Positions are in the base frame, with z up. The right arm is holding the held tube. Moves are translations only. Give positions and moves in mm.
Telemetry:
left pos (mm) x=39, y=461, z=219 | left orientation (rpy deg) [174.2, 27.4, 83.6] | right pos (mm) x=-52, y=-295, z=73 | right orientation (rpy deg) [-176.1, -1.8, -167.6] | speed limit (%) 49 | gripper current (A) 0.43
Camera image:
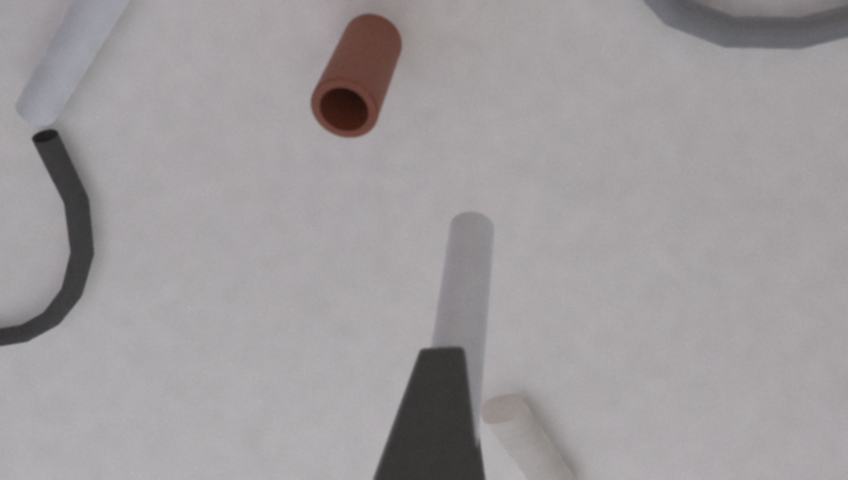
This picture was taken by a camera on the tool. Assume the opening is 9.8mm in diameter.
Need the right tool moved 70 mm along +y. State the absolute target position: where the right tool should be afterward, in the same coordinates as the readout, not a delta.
x=-52, y=-225, z=73
